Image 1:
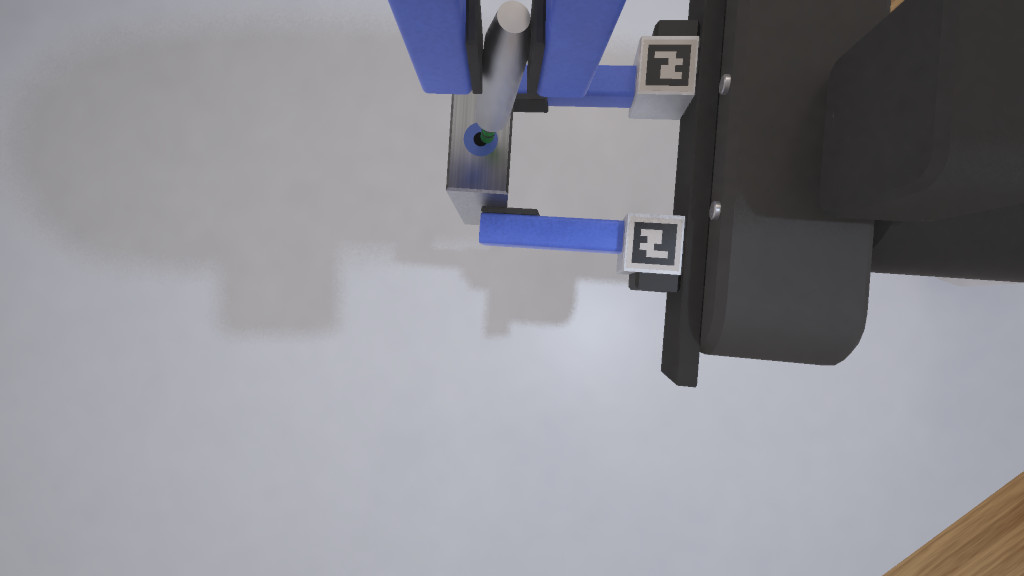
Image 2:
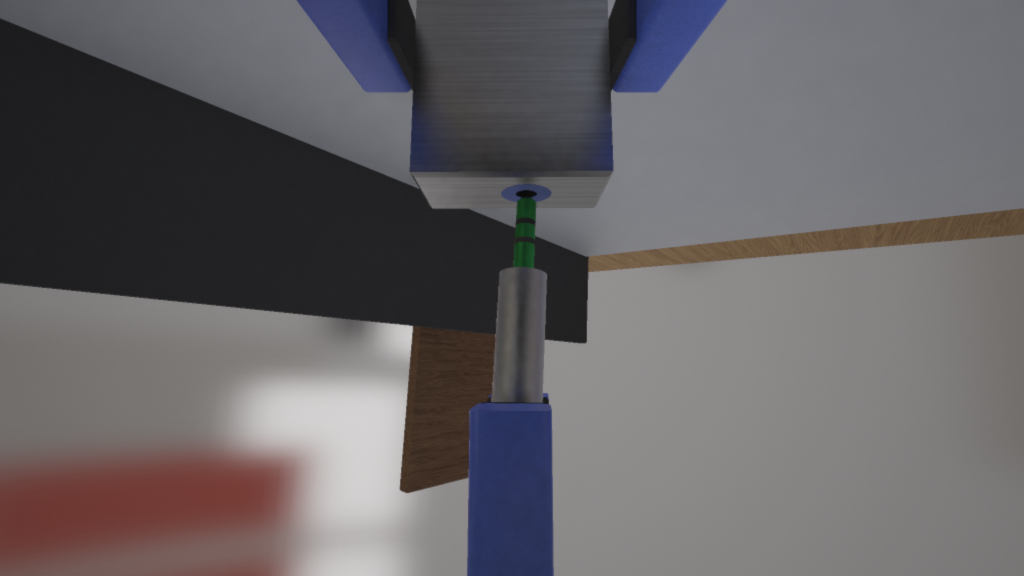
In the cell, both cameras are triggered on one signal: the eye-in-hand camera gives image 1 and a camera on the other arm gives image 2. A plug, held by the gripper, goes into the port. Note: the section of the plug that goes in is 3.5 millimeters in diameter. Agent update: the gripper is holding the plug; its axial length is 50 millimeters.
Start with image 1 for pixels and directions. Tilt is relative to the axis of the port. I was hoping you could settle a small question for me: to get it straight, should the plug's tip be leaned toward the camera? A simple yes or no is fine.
No
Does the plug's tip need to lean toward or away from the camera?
It needs to lean away from the camera.
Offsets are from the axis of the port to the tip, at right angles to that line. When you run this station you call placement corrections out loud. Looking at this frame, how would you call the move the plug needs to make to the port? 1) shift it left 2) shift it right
1
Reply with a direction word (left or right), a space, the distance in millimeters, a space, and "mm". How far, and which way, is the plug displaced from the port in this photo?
right 2 mm
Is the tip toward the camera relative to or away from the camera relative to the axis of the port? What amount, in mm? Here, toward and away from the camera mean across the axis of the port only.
0 mm
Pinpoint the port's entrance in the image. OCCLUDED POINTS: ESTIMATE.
[480, 139]
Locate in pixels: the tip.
[486, 137]
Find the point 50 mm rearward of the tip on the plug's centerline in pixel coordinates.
[513, 17]
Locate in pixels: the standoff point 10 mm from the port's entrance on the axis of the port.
[478, 125]
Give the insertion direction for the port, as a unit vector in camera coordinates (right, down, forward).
[-0.02, 0.01, 1.00]
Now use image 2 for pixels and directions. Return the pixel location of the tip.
[526, 199]
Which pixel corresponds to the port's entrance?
[526, 193]
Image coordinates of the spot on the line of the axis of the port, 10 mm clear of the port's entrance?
[526, 246]
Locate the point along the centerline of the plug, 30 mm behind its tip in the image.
[518, 369]
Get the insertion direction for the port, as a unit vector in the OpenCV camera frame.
[0.00, -0.99, 0.16]
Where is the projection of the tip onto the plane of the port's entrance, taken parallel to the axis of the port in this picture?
[526, 190]
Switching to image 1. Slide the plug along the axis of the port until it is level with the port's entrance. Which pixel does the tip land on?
[487, 139]
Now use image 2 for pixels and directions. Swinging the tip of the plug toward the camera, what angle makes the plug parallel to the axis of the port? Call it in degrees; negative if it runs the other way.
6.5
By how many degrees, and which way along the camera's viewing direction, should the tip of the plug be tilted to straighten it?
6.5° toward the camera
